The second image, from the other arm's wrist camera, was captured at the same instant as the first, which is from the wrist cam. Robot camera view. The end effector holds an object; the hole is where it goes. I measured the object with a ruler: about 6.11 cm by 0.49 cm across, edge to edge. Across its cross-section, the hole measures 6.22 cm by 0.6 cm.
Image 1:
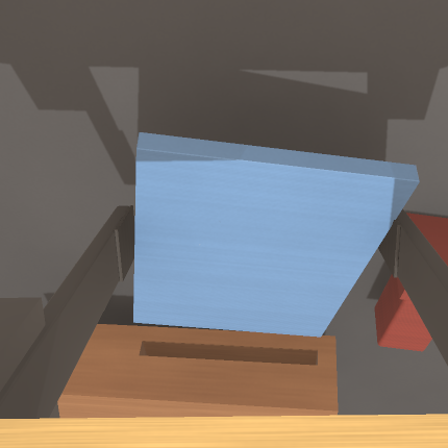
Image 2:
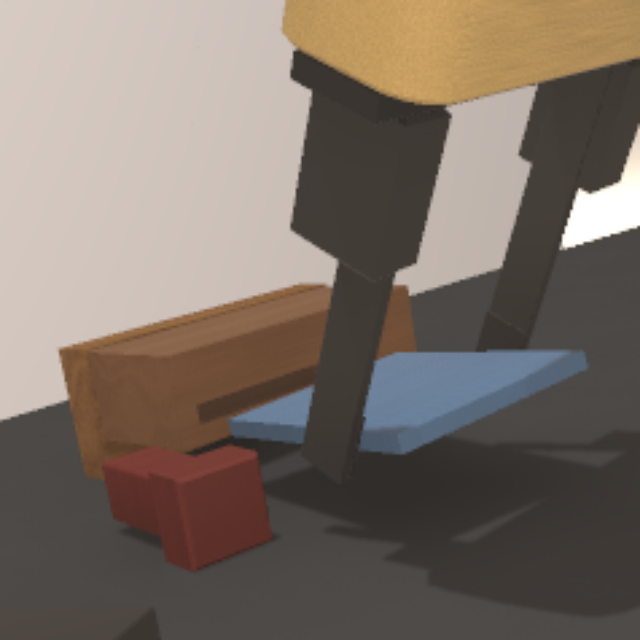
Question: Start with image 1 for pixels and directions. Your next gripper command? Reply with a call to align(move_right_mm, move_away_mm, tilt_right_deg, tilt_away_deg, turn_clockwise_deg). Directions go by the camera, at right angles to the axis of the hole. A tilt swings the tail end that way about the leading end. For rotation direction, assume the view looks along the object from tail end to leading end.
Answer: align(-1.2, -0.1, -10, 7, 4)
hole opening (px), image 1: (228, 352)
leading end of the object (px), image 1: (229, 323)
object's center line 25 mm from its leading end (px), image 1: (241, 285)
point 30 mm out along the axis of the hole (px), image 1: (223, 304)
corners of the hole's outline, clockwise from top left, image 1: (142, 340), (317, 349), (317, 365), (138, 355)
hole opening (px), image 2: (278, 387)
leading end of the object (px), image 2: (318, 392)
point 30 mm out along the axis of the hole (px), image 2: (347, 392)
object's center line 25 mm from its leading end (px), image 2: (365, 394)
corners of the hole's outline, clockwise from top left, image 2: (196, 405), (346, 353), (349, 371), (200, 425)
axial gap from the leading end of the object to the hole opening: 18.8 mm
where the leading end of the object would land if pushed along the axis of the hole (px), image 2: (275, 389)
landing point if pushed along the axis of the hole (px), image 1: (231, 351)
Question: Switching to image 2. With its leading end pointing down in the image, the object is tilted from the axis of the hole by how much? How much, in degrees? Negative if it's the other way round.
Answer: 1
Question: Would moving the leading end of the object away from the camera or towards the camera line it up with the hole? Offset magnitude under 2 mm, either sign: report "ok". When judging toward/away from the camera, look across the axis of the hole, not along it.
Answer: ok
